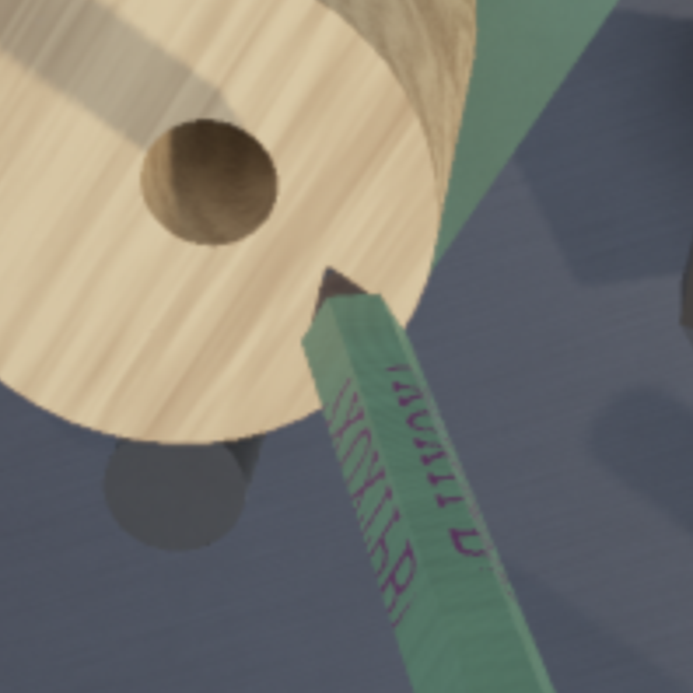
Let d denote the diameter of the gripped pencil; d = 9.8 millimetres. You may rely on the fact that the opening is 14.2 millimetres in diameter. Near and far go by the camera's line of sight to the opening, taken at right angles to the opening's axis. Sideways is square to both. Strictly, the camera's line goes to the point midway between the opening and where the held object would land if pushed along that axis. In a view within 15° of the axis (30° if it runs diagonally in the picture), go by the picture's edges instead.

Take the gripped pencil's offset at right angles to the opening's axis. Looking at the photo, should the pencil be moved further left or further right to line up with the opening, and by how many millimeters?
Further left, 14 mm
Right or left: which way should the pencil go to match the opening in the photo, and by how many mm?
Left, 14 mm
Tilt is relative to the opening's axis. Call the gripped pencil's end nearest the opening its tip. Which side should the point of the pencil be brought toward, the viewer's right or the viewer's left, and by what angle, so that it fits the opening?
The viewer's right, 15°
